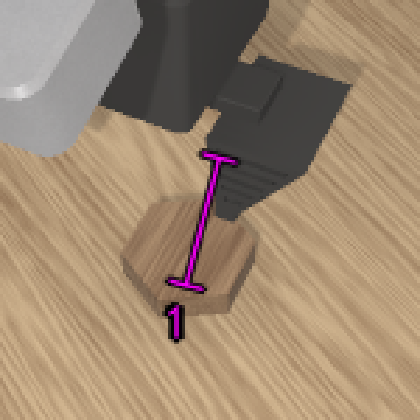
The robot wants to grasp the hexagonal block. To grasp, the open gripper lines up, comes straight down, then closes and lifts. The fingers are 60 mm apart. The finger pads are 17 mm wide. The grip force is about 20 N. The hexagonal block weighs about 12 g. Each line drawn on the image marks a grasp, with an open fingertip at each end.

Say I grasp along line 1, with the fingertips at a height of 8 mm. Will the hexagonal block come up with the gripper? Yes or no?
No
